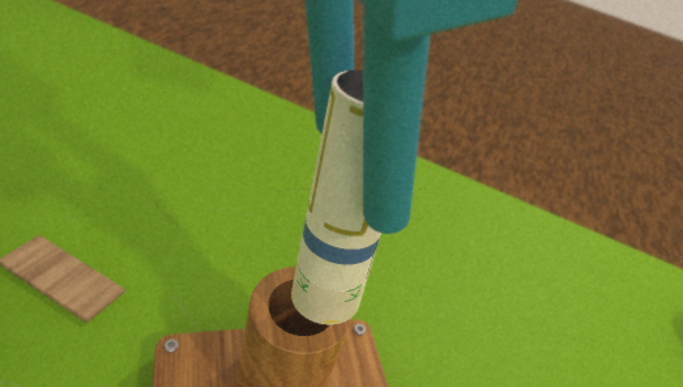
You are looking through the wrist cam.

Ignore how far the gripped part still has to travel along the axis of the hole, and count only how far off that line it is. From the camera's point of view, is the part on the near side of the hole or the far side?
The near side.
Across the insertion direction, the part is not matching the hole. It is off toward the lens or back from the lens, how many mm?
Toward the lens, 2 mm.
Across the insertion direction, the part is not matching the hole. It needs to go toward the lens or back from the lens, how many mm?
Back from the lens, 2 mm.
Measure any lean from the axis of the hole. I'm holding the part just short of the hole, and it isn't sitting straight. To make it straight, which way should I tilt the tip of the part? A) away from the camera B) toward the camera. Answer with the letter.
A
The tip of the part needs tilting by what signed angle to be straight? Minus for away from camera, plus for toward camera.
-4°
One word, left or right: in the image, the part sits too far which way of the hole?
right
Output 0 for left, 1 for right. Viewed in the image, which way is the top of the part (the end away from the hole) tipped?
0
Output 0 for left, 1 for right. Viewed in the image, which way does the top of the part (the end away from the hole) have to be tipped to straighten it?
1
